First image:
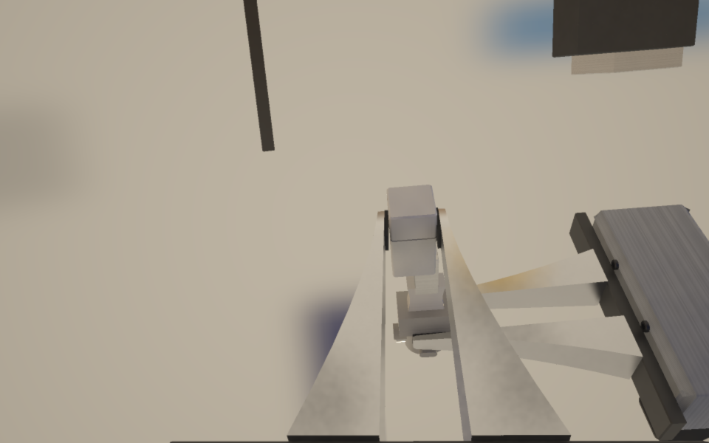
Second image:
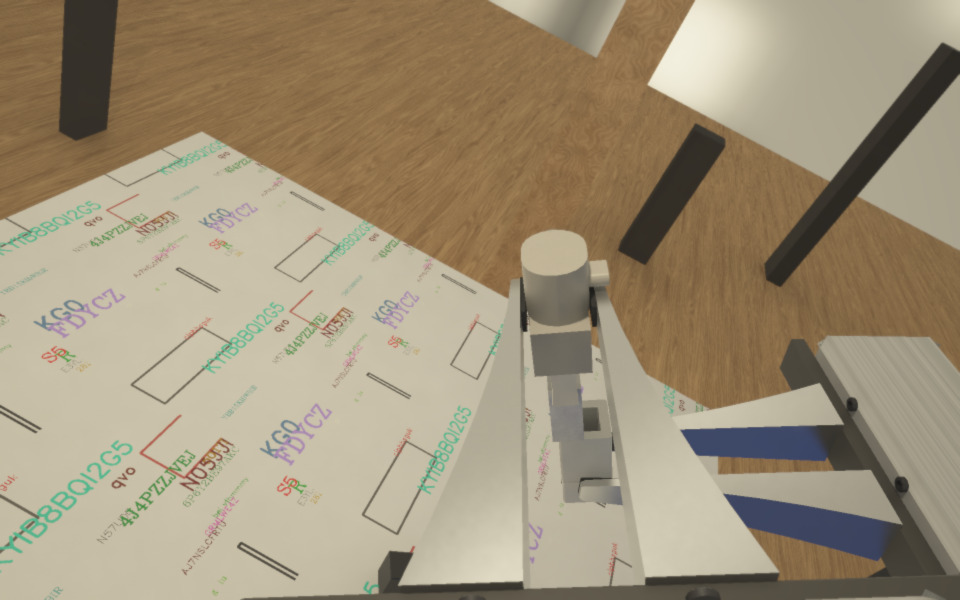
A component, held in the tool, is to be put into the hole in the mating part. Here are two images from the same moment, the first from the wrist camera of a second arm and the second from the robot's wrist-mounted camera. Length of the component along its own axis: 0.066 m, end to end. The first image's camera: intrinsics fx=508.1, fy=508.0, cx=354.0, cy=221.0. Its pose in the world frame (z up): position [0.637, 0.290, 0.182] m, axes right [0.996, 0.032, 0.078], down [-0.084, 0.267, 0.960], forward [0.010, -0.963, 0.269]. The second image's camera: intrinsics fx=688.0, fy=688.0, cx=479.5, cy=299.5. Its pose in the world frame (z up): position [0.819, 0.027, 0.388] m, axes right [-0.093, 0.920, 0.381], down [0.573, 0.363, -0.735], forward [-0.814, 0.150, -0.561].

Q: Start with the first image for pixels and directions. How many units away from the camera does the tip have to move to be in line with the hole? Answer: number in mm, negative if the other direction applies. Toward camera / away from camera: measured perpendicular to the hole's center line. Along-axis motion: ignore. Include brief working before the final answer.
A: The first image: tip at (425, 251), hole at (412, 259)
The second image: tip at (567, 430), hole at (583, 419)
Let g be the gap along the axis, d the offset away from the first image's camera, and s the offset to the right in the first image
s ≈ 5.3 mm
In the first image it looks -3.1 mm out along the axis: 0.65 g - 0.76 d + 0.02 s = -3.1
In the second image it looks -4.9 mm across the axis (right is positive): -0.99 d + 0.15 s = -4.9
Solving: g = 1.8 mm, d = 5.8 mm
Answer: -5.8

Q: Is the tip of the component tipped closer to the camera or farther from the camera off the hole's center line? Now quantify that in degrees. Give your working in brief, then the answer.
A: Tip at (425, 251)
50 mm back along its center line: (425, 321)
If it were straight, that would be at (425, 321)
The difference has a component of 0.7 px farther from the camera
At about 1.8 px/mm, that's 0.7 / 1.8 = 0.4 mm
Its tail end leans asin(0.4 / 50) = 0° that way
Answer: 0 deg

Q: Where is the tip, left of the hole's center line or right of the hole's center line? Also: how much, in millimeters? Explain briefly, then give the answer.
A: Tip at (425, 251), hole at (412, 259)
Gap along the axis ≈ 1.9 mm
Pushed straight in, it lands at (425, 248)
Its miss has a component of 13.4 px right
Scale that way ≈ 2.54 px/mm
Offset = 13.4 / 2.54 = 5.3 mm
Answer: 5.3 mm right

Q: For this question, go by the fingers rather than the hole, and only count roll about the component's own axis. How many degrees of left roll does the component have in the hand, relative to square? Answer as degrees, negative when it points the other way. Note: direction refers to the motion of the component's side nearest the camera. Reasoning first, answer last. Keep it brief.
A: Across its tip, its midline runs from (414, 252) to (436, 250)
Square in the fingers, that would run from (414, 252) to (436, 250)
So it's rolled about 0°
Answer: 0
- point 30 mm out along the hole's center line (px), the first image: (413, 304)
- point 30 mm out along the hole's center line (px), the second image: (579, 347)
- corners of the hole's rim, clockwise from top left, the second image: (566, 408), (597, 406), (600, 430), (568, 432)
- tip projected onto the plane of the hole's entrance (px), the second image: (567, 434)

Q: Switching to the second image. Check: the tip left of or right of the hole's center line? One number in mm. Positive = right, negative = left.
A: -5.0

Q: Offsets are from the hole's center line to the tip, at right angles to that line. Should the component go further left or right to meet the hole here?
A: right
